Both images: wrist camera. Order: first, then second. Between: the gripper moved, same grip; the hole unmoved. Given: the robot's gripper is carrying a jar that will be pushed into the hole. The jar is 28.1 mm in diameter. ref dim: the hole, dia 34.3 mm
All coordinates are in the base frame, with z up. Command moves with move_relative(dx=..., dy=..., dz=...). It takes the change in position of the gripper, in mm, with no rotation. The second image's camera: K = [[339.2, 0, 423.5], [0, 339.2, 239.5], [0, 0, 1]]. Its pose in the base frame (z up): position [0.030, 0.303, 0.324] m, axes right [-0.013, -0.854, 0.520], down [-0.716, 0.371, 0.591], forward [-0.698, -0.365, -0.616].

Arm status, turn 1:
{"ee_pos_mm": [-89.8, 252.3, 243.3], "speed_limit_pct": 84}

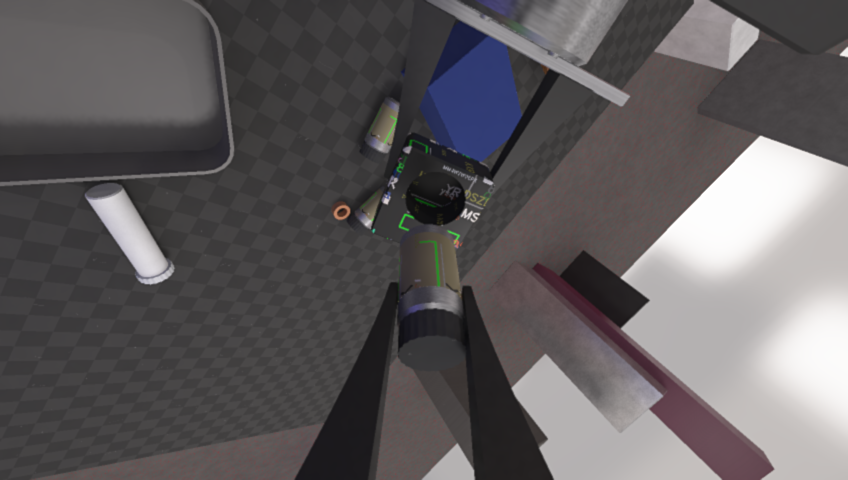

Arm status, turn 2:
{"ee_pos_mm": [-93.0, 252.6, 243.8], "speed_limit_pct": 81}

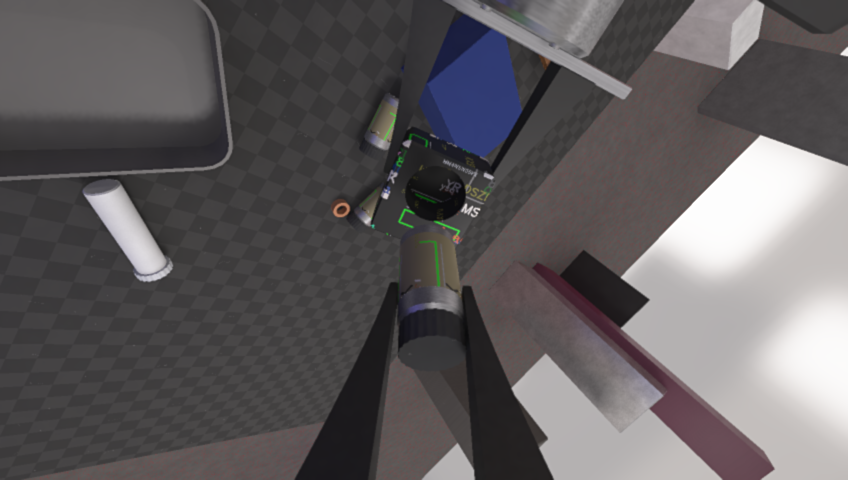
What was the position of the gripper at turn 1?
[-89.8, 252.3, 243.3]

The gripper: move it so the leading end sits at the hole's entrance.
move_relative(dx=9.9, dy=-18.8, dz=-21.1)

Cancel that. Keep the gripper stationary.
move_relative(dx=0.0, dy=0.0, dz=0.0)
